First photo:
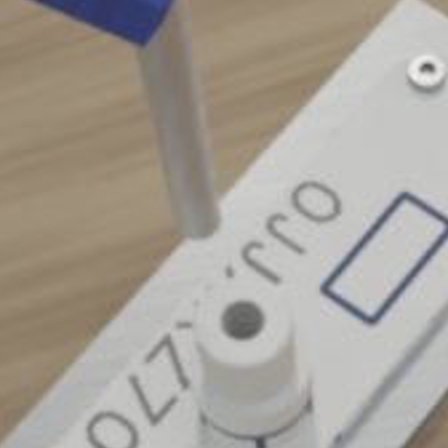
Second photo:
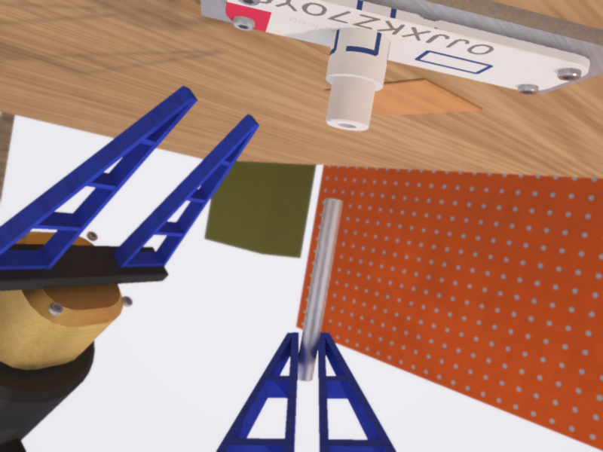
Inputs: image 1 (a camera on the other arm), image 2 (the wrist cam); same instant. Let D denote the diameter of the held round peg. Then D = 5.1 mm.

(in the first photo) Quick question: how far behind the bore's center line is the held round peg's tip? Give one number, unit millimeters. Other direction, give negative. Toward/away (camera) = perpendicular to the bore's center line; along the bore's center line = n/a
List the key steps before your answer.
The first photo: leading end at (199, 221), bore at (242, 320)
The second photo: leading end at (334, 199), bore at (346, 125)
Let g be the gap along the axis, d the offset away from the first photo's camera, and s the offset to the right in the first photo
s ≈ -2.9 mm
In the first photo it looks 11.2 mm out along the axis: 0.44 g + 0.9 d + 0.02 s = 11.2
In the second photo it looks 20.4 mm out along the axis: 0.98 g - 0.11 d + 0.15 s = 20.4
Solving: g = 21.5 mm, d = 2.0 mm
Answer: +2.0

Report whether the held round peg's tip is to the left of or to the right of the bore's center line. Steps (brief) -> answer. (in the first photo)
Leading end at (199, 221), bore at (242, 320)
Gap along the axis ≈ 21.4 mm
Pushed straight in, it lands at (216, 309)
Its miss has a component of 23.5 px to the left
Scale that way ≈ 8.12 px/mm
Offset = 23.5 / 8.12 = 2.9 mm
Answer: left

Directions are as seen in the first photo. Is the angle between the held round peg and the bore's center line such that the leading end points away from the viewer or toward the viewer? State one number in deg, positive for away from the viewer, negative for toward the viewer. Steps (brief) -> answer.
If it were straight, the held round peg would be seen about 31° from end-on
It's seen about 31° from end-on
Its back end leans 31 - 31 = 0°
Answer: 0
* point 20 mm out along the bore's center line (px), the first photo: (229, 239)
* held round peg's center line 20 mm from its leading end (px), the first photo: (177, 114)
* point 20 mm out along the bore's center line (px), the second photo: (335, 194)
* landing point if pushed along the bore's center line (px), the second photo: (347, 123)
